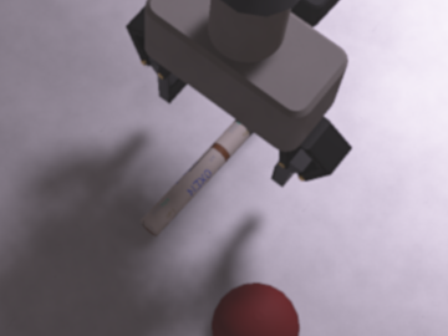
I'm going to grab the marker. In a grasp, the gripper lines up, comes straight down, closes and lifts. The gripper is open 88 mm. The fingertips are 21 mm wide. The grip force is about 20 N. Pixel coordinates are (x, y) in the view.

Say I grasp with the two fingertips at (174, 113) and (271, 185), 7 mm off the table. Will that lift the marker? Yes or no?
Yes
